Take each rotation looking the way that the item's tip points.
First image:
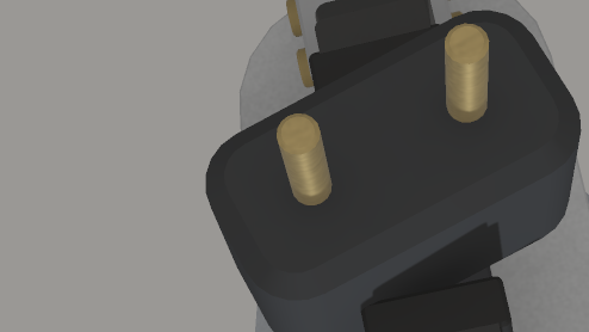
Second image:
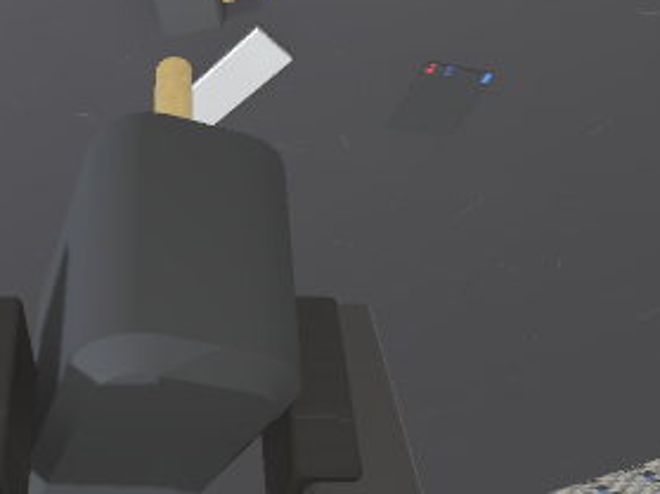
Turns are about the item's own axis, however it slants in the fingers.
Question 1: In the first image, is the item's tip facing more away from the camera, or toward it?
Toward
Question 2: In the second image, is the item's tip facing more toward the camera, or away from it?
Away
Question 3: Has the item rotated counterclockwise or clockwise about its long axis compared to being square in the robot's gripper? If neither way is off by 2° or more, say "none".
Clockwise
